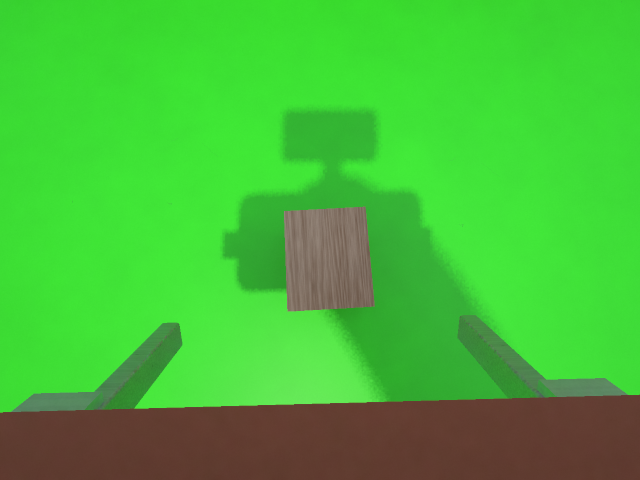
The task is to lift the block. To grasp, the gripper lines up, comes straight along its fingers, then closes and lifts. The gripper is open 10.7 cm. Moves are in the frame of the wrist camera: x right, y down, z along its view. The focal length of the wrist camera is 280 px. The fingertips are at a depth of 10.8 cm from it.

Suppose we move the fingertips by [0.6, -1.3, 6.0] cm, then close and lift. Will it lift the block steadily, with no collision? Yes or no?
Yes

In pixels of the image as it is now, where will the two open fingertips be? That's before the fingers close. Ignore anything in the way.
[240, 279] and [417, 274]
